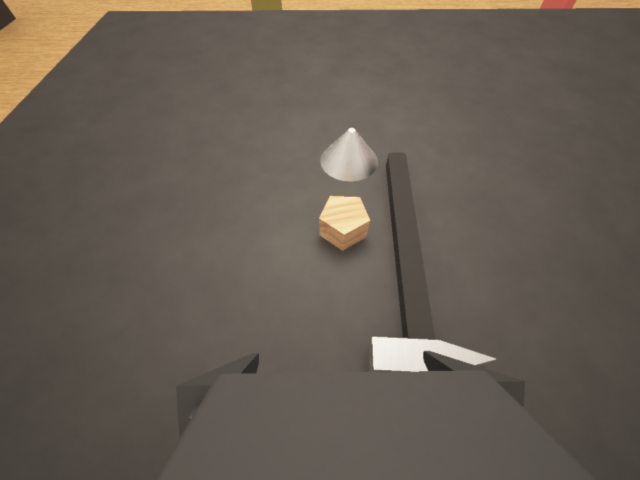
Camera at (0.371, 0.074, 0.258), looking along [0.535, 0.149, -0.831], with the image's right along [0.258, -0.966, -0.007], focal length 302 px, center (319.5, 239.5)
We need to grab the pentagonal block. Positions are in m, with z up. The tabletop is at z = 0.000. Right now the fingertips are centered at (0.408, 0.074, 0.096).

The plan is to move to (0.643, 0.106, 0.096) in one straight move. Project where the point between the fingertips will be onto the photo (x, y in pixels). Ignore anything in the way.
(363, 96)

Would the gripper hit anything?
No

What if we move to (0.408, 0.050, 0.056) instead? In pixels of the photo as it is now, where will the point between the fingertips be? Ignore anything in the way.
(376, 382)

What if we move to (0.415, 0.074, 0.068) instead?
(341, 355)

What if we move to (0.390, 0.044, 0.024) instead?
(374, 422)

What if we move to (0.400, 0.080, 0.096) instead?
(326, 371)

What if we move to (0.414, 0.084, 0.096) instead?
(325, 340)

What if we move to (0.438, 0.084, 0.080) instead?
(334, 309)

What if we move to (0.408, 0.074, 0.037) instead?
(336, 377)
